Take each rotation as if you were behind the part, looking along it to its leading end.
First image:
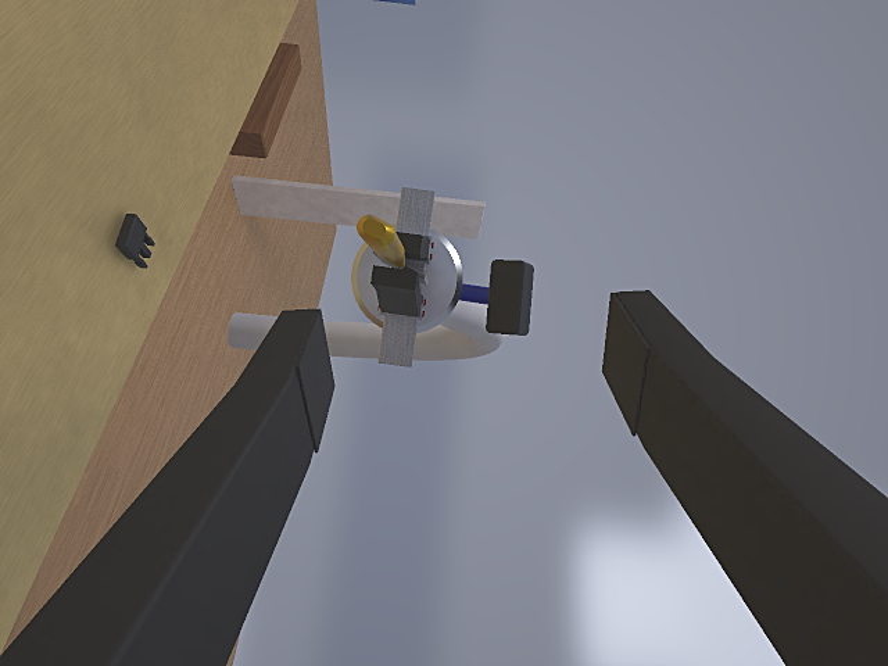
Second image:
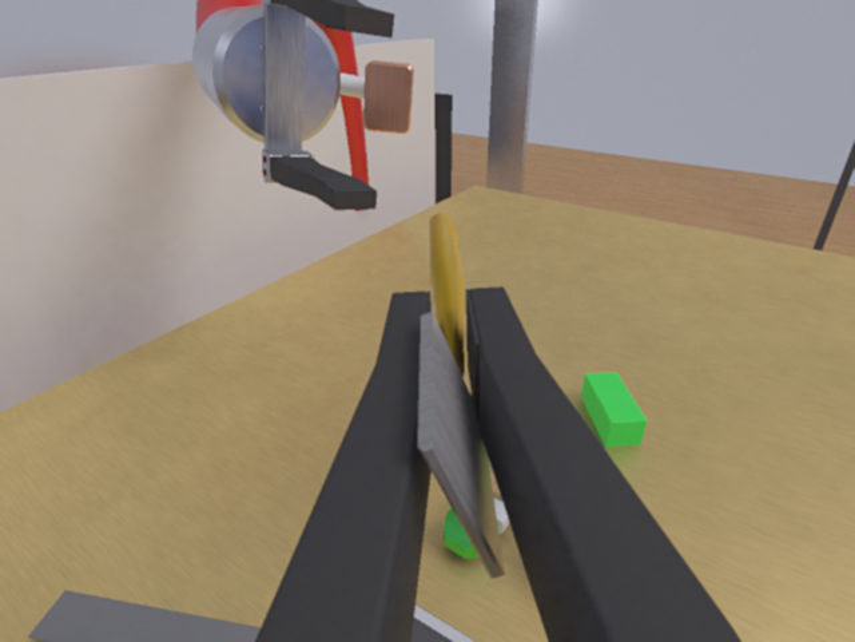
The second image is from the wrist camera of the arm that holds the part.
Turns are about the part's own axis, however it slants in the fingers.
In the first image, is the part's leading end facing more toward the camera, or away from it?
Toward
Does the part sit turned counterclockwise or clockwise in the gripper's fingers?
Counterclockwise
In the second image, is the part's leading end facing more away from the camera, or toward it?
Away
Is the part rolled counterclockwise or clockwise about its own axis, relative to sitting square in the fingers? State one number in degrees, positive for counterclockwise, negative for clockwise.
+20
